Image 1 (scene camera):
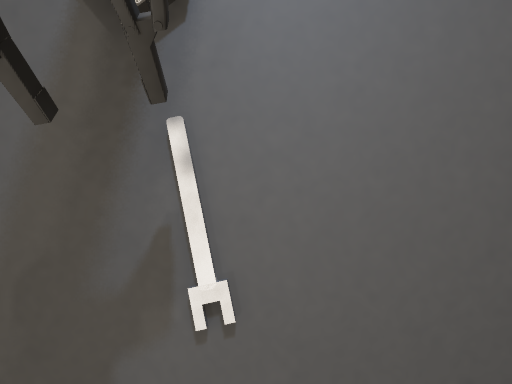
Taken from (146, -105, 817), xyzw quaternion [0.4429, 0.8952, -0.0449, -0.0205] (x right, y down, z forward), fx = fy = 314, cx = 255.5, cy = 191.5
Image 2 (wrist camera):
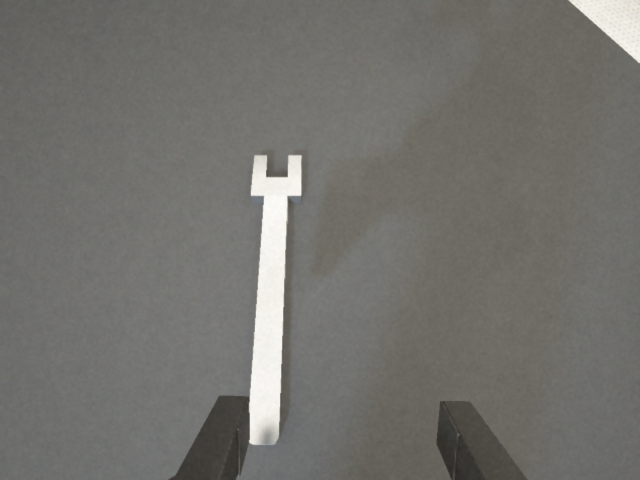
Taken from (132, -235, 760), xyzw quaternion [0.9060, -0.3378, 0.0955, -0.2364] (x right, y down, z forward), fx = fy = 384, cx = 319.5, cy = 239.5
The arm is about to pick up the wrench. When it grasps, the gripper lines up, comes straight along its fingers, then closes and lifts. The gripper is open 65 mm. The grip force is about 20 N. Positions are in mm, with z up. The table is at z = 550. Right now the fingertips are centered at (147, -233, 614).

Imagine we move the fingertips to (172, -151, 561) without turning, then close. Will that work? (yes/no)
yes

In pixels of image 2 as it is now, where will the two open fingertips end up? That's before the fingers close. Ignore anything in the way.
(214, 274) and (329, 277)

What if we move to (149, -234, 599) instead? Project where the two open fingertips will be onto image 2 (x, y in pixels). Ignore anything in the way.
(262, 420) and (432, 424)

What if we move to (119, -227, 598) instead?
(184, 463) and (362, 467)

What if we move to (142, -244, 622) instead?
(255, 455) and (462, 459)

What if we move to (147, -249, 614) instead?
(277, 456) and (474, 461)

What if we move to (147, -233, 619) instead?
(247, 416) and (441, 421)

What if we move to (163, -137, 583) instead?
(175, 248) and (300, 251)
